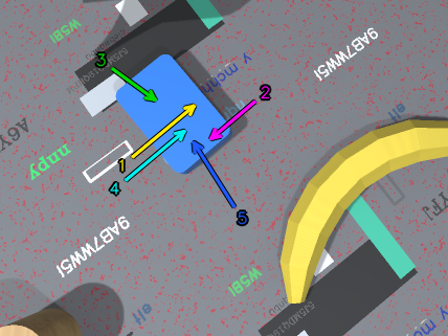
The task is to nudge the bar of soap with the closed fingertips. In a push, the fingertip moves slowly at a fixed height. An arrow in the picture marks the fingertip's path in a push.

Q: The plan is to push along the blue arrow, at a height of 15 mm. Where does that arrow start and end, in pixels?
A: From (234, 206) to (193, 142)

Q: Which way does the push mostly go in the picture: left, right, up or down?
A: up

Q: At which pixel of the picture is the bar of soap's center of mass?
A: (175, 114)

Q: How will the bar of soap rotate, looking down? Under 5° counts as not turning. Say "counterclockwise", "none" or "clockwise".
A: none
